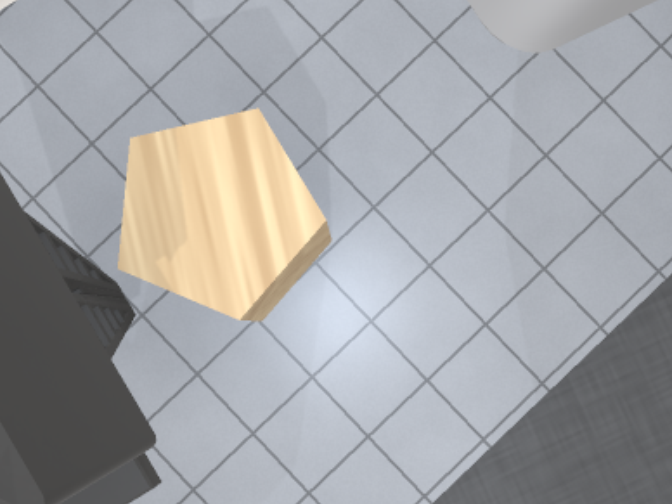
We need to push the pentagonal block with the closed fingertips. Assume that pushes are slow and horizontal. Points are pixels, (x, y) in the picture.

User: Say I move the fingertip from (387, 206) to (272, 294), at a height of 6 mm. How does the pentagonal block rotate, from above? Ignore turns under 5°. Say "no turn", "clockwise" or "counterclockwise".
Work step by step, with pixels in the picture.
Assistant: In the picture, it goes mostly left.
The center of mass is at (229, 223). Projected to the push's height, it's at (238, 230).
The push's line passes below the center of mass.
Pushing left, below the center of mass, turns it clockwise.
Answer: clockwise
